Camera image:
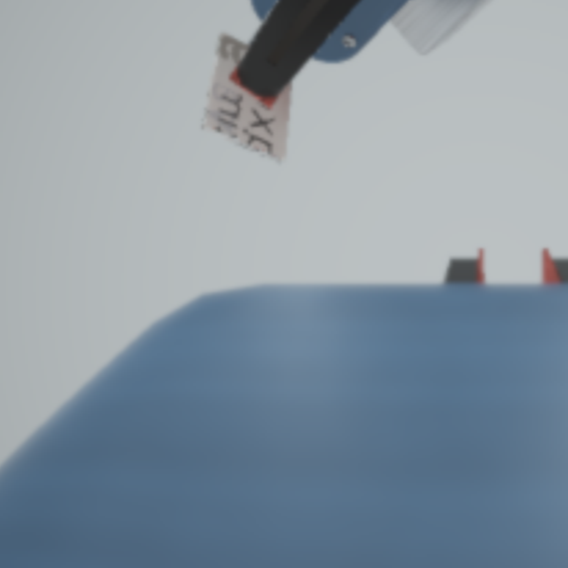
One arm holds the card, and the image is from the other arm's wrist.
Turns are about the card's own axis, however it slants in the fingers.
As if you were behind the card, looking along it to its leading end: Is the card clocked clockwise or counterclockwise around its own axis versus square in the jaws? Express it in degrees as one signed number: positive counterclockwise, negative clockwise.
+9
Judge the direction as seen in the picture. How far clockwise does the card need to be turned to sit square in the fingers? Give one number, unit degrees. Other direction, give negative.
-9
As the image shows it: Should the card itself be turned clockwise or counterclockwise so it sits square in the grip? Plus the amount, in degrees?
9° counterclockwise
